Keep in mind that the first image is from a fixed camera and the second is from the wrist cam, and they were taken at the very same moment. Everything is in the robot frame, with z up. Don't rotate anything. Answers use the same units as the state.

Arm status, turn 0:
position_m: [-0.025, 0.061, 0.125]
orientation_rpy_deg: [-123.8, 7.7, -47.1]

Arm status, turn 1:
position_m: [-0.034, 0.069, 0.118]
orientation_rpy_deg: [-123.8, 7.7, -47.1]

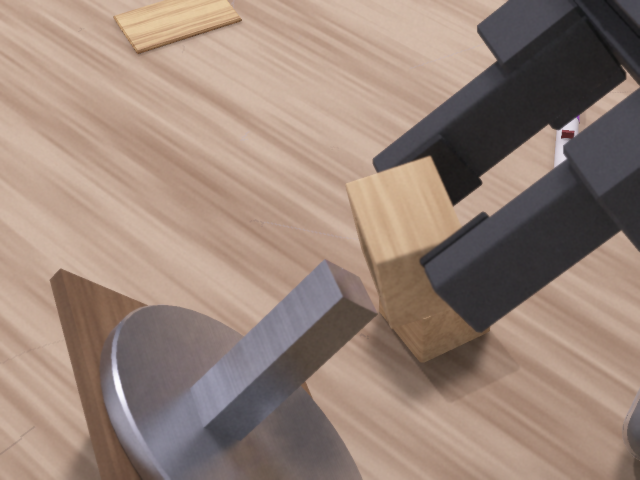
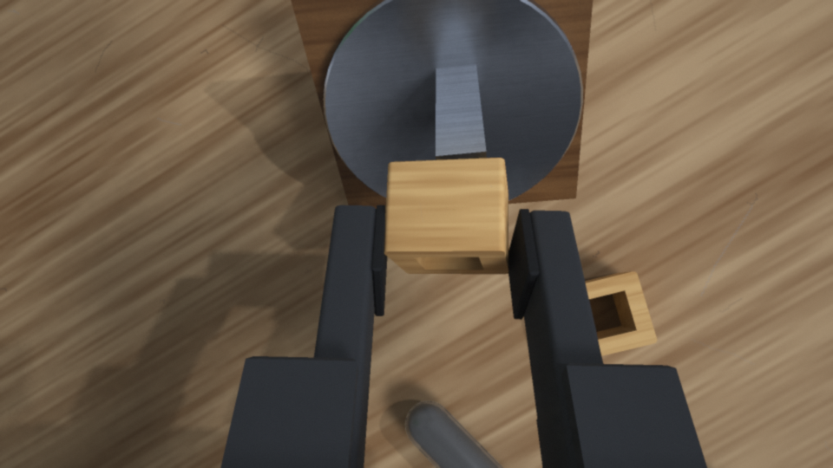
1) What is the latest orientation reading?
[-123.8, 7.7, -47.1]

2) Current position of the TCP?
[-0.034, 0.069, 0.118]
